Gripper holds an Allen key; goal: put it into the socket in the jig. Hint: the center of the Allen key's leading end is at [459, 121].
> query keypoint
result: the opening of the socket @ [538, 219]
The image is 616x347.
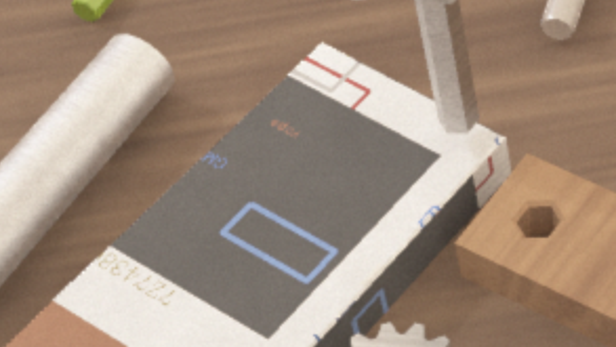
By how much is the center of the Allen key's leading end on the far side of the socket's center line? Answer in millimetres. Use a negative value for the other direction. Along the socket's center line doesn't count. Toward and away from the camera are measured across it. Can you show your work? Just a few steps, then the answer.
Leading end at [459, 121], socket at [538, 219]
Gap along the axis ≈ 6.7 mm
Pushed straight in, it lands at [463, 141]
Its miss has a component of 90.6 px farther from the camera
Scale that way ≈ 3.68 px/mm
Offset = 90.6 / 3.68 = 24.6 mm
Answer: 24.6

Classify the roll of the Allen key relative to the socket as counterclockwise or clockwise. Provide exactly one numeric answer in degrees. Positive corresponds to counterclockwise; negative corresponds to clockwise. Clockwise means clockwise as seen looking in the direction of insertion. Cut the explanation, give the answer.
0

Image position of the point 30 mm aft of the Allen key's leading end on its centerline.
[442, 27]

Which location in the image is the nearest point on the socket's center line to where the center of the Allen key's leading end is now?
[535, 199]

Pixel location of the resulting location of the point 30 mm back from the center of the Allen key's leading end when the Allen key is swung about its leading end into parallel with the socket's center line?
[442, 27]
